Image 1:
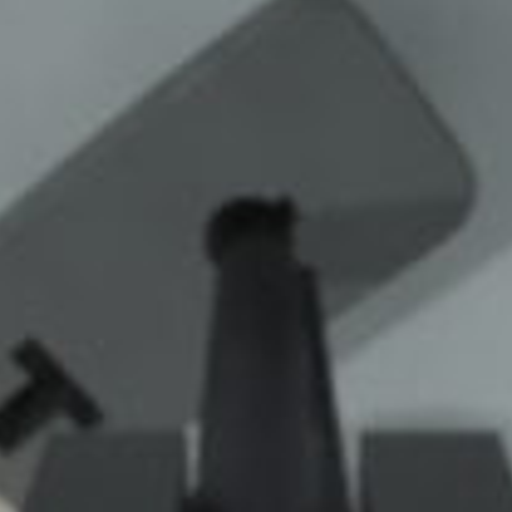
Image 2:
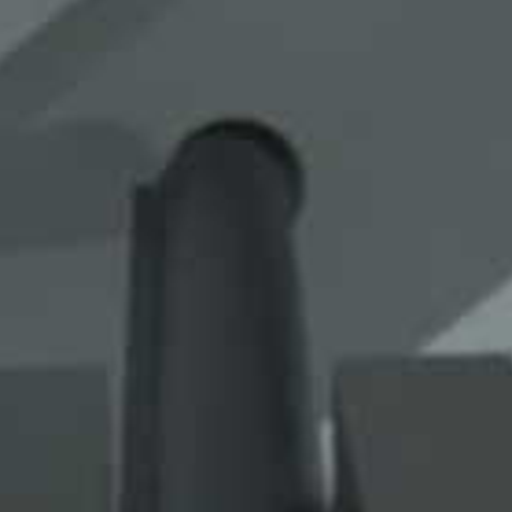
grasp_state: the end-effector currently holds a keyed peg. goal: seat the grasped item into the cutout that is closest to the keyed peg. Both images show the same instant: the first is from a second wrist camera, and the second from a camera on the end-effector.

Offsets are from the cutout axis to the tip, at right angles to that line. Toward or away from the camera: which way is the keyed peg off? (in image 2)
Toward the camera
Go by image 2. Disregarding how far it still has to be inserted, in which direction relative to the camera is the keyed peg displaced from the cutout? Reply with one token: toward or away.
toward
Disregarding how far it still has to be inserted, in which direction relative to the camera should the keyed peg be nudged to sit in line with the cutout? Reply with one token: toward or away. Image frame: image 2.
away
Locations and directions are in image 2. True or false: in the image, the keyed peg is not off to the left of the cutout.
False
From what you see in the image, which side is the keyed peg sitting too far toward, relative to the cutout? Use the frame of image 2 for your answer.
The left
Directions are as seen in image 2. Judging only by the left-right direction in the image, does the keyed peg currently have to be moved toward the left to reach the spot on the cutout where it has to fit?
No
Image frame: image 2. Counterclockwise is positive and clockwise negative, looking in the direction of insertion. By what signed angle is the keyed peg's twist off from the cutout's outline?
-38°
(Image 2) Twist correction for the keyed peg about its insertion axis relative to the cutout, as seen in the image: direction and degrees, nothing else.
counterclockwise 38°
